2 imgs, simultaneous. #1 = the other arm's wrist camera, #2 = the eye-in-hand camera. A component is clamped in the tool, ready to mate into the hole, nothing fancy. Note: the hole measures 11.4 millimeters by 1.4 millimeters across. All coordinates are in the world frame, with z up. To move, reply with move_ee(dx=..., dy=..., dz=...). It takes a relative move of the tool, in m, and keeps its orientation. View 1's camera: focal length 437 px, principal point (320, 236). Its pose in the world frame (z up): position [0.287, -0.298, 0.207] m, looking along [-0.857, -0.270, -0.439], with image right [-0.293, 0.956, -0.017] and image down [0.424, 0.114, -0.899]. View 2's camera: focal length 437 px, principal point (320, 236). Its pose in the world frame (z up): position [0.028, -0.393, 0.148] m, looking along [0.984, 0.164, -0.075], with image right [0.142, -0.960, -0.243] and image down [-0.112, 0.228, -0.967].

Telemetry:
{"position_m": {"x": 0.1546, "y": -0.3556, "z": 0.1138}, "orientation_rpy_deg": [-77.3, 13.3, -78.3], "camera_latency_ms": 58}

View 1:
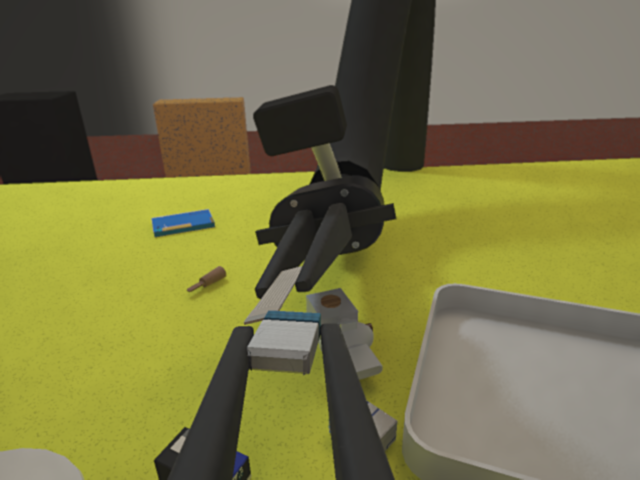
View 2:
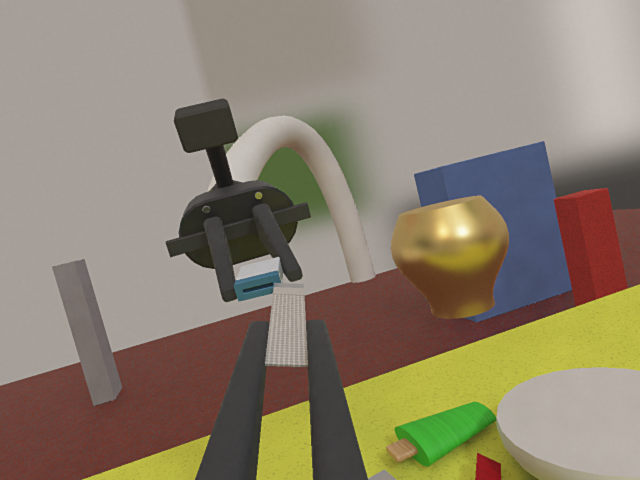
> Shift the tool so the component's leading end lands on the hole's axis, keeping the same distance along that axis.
move_ee(dx=-0.0021, dy=0.0115, dz=0.0010)
